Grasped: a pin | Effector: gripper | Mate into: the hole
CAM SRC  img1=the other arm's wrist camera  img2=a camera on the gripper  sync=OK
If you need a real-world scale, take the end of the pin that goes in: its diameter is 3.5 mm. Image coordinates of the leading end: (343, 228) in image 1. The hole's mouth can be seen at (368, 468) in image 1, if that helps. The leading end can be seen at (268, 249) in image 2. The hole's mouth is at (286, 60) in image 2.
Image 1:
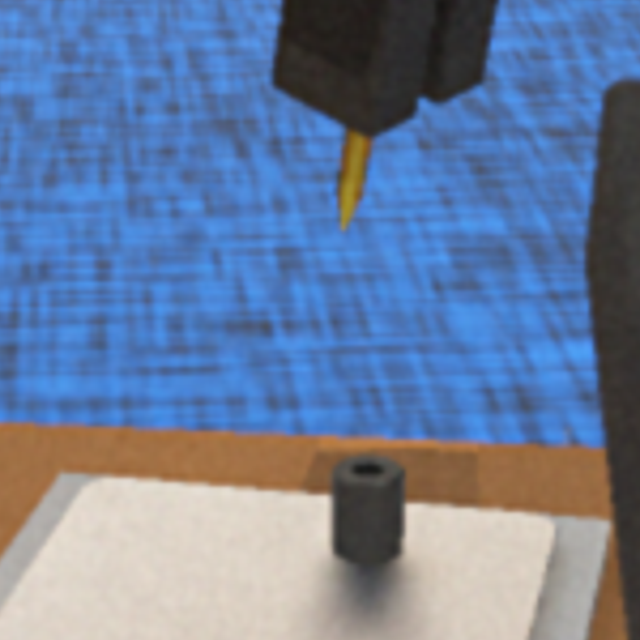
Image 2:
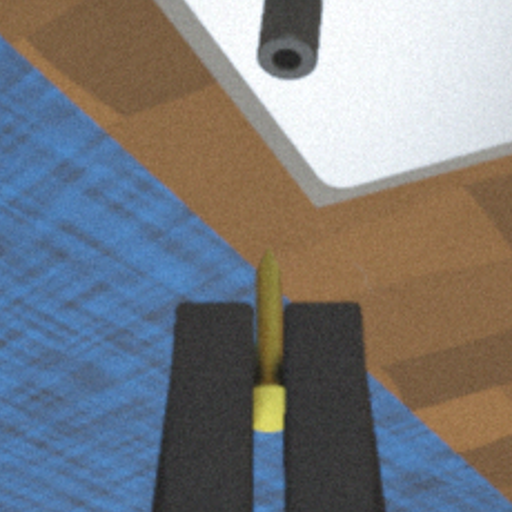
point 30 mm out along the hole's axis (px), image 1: (369, 244)
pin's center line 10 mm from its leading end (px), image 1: (354, 159)
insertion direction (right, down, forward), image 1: [0.01, 0.94, 0.34]
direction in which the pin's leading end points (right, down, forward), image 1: [-0.12, 0.83, 0.54]
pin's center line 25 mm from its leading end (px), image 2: (268, 380)
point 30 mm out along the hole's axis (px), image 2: (268, 224)
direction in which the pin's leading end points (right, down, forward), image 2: [0.00, -0.71, 0.71]
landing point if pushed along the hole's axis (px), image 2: (287, 80)
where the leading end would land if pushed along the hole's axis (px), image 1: (343, 460)
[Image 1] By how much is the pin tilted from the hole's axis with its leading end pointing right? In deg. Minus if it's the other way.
-7.7
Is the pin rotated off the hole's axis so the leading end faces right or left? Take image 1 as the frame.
left
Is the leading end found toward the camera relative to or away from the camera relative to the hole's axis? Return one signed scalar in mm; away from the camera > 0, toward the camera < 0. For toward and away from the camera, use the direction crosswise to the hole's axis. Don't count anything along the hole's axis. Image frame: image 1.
2.5
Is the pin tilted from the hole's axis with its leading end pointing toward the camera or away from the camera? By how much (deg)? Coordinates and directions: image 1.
away, 13.1°
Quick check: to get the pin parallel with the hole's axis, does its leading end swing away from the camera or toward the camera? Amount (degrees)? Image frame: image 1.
toward, 13.1°
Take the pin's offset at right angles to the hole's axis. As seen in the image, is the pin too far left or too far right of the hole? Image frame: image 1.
Too far left
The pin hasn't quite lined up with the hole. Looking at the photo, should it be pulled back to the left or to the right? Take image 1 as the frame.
It should be pulled back to the right.
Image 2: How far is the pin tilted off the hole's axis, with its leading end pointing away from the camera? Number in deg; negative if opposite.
14.7
